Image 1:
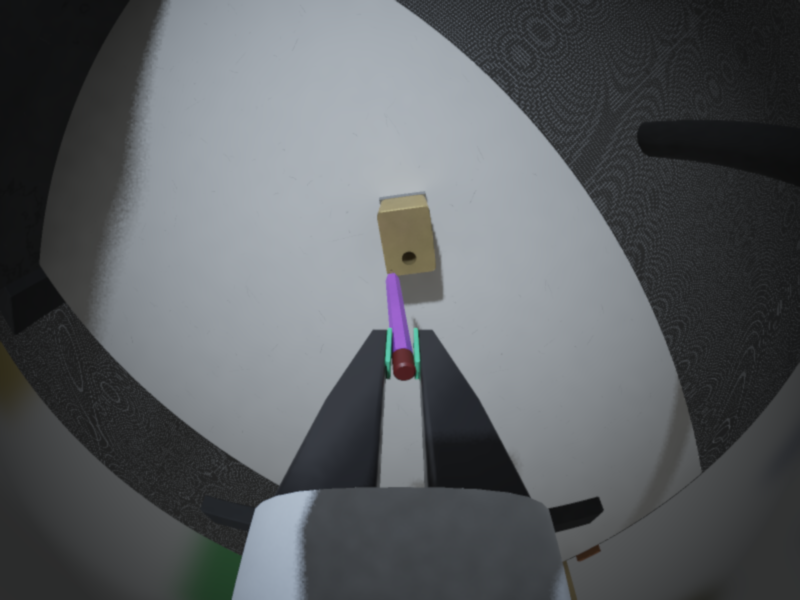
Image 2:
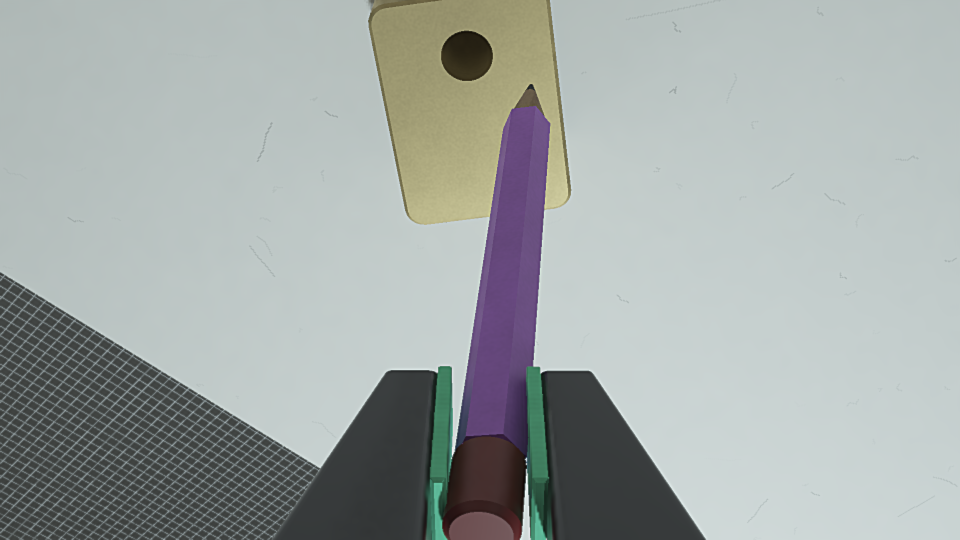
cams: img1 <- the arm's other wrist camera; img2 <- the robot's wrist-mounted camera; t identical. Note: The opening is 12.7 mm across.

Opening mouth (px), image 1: [409, 258]
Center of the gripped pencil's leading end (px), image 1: [391, 270]
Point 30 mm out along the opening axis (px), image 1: [409, 272]
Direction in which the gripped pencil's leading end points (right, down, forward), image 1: [-0.07, -0.42, 0.91]
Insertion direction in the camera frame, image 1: [0.01, -0.49, 0.87]
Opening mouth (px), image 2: [466, 56]
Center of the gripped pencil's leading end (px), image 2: [531, 85]
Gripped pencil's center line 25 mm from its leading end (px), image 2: [525, 137]
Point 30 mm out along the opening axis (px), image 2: [464, 100]
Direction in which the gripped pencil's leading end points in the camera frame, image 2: [0.09, -0.56, 0.82]
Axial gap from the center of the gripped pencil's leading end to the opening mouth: 23 mm
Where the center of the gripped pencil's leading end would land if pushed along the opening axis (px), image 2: [527, 52]
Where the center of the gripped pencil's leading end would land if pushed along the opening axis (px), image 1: [391, 259]
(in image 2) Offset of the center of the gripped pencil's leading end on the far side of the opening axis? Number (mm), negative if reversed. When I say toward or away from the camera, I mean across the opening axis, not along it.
0
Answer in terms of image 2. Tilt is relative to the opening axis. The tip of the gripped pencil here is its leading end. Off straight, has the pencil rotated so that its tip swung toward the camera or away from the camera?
Toward the camera
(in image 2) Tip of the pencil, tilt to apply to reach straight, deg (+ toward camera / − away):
-5°
